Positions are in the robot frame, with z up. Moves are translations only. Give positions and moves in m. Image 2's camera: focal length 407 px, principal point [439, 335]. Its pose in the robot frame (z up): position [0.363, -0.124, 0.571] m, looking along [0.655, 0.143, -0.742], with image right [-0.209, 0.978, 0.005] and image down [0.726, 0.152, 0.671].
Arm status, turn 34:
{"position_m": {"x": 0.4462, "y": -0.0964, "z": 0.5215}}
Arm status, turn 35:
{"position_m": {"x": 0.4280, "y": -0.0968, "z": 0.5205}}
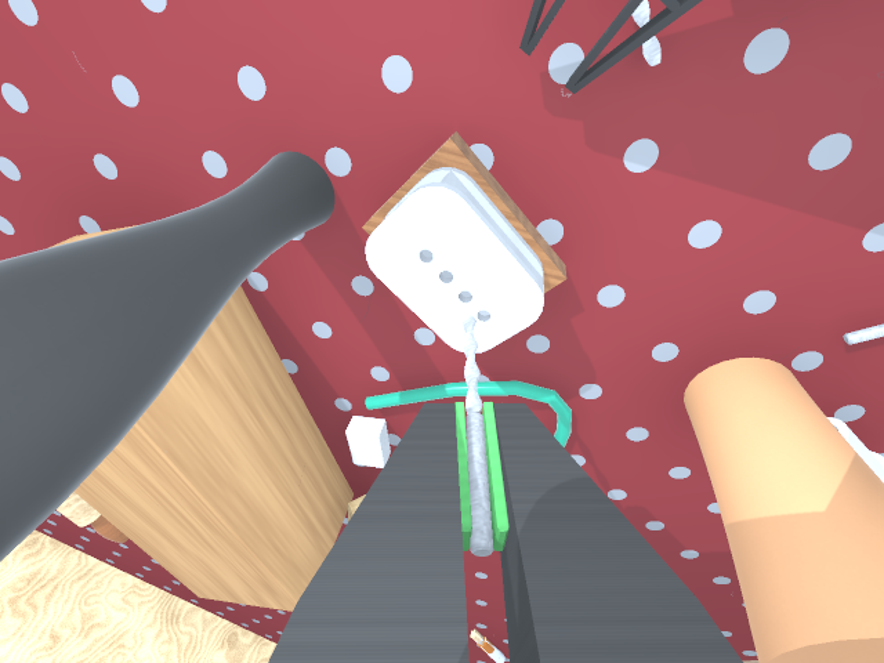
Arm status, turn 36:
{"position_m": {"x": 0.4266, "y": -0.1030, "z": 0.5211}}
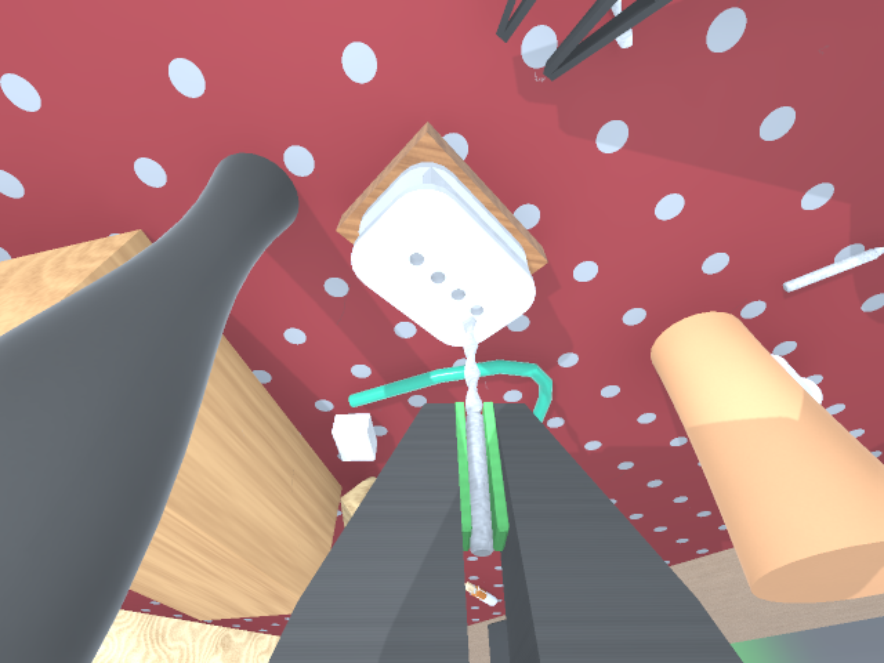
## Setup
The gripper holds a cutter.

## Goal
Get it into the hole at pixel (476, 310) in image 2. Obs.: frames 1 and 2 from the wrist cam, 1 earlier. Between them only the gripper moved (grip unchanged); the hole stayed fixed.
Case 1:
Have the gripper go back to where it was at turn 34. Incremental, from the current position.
{"x": 0.0196, "y": 0.0066, "z": 0.0004}
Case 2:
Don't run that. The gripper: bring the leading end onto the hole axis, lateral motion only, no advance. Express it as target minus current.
{"x": 0.0051, "y": 0.0042, "z": 0.0000}
